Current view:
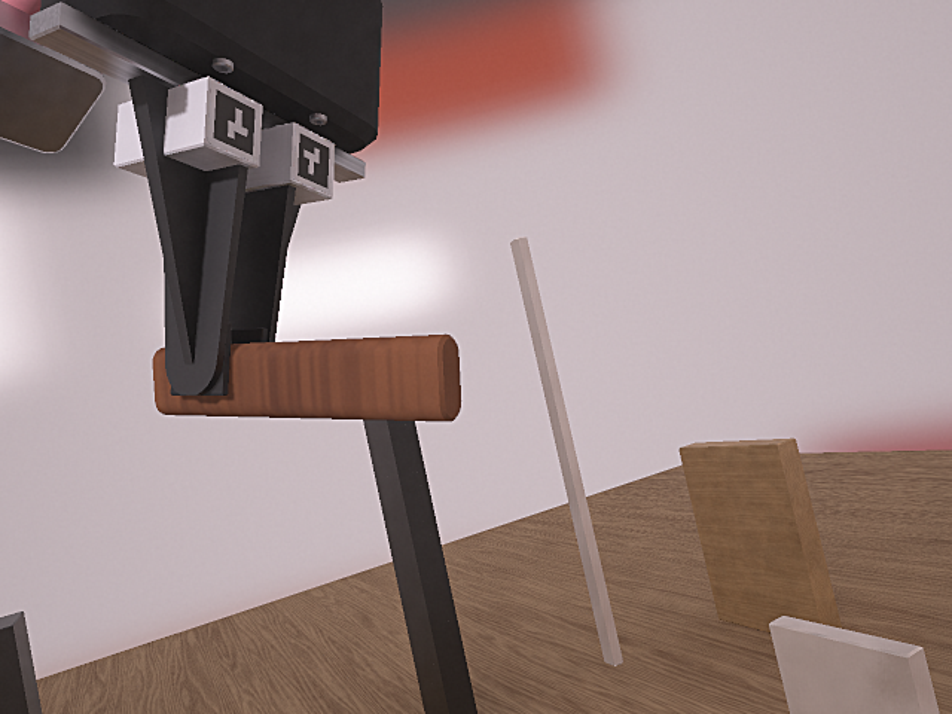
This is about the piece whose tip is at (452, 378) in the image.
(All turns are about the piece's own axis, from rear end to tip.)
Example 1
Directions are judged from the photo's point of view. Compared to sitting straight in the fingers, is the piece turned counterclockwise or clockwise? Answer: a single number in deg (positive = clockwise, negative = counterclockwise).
-9

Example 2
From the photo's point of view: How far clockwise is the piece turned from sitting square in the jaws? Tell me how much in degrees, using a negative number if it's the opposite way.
-9
